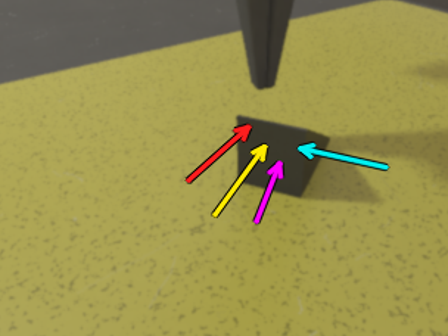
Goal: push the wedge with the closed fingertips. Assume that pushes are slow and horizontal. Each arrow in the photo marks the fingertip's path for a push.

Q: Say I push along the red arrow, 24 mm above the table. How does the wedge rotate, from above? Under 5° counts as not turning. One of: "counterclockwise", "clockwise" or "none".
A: clockwise
